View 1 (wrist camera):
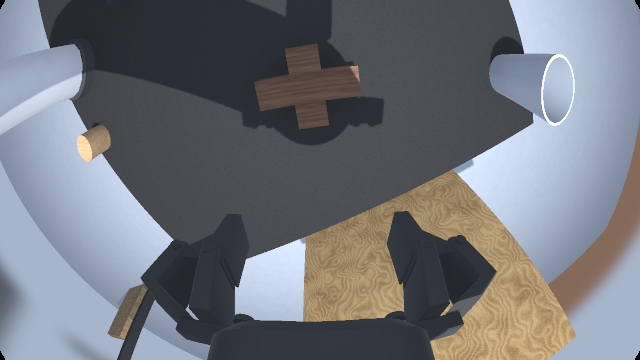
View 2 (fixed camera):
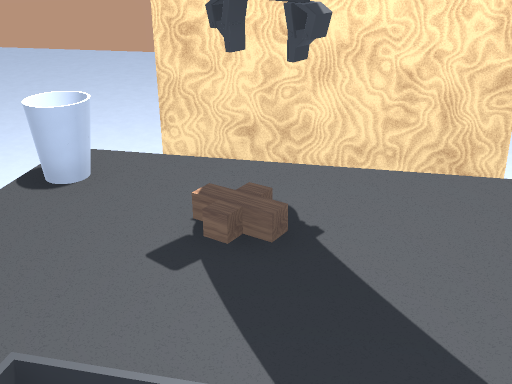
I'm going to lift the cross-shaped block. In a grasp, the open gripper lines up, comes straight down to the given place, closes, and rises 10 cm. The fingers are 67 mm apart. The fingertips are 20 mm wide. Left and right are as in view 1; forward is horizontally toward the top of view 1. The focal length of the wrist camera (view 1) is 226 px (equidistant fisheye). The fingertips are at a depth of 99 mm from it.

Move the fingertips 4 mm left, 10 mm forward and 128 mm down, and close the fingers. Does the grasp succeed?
Yes.

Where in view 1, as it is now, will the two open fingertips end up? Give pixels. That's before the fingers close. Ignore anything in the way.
(276, 126) and (348, 125)
